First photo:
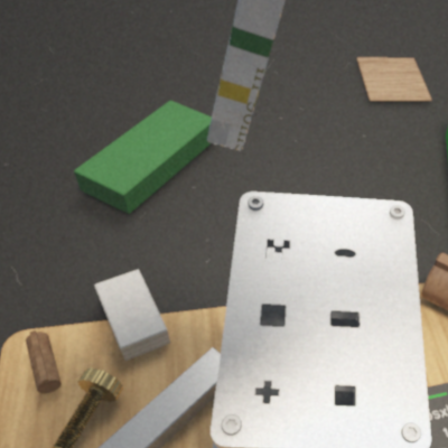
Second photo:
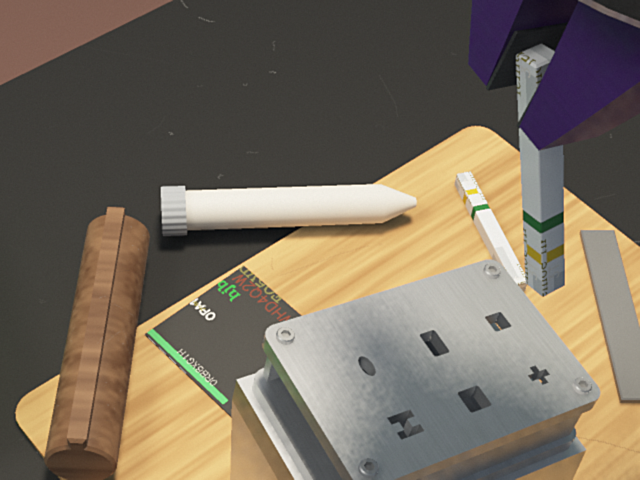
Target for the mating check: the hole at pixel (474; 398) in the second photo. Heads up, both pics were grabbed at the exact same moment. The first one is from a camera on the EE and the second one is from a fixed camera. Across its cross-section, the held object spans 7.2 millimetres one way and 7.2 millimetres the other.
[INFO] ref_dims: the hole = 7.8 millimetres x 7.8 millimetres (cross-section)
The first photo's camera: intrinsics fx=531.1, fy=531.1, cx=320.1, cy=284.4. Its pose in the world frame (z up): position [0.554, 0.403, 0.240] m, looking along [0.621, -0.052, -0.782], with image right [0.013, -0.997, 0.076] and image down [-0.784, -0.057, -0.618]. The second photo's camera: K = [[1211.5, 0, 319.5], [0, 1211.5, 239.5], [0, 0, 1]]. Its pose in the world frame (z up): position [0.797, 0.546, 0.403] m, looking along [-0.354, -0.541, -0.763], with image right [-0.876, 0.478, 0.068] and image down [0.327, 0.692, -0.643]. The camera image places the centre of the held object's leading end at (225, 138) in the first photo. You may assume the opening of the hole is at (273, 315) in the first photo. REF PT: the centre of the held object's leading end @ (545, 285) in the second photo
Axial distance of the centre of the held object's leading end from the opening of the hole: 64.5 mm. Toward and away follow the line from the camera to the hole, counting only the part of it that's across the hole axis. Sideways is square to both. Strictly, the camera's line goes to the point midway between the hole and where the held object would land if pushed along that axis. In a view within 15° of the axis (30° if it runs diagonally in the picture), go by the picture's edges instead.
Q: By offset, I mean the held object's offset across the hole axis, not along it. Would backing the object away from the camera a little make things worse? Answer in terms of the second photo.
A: No
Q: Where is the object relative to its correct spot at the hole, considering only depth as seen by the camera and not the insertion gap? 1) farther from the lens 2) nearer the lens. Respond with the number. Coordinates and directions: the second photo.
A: 2
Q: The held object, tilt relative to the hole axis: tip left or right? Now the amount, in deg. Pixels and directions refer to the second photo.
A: right, 20°
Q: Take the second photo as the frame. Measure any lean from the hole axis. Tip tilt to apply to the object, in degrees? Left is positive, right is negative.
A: +20°
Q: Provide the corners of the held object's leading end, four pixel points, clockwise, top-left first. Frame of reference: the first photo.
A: (212, 126), (241, 134), (239, 150), (209, 142)
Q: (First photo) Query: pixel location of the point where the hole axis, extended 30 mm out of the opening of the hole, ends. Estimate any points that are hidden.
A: (272, 261)
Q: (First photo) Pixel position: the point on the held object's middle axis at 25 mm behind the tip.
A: (256, 18)
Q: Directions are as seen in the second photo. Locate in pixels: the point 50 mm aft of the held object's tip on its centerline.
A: (540, 116)
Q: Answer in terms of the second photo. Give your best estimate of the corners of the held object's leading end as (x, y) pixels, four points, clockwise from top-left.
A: (527, 284), (547, 273), (563, 286), (543, 296)
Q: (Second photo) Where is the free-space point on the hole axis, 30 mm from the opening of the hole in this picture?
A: (504, 334)
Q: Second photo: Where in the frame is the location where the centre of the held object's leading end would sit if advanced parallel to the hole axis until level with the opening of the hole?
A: (473, 433)
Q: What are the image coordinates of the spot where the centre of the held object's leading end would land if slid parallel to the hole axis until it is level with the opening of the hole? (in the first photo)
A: (242, 292)
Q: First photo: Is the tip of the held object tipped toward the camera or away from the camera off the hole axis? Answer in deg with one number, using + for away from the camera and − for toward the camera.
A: -11
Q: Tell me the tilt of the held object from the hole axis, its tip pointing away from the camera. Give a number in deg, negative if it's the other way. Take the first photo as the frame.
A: -11
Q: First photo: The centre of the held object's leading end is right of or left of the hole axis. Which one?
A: left
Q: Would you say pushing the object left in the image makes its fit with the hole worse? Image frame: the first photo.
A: Yes
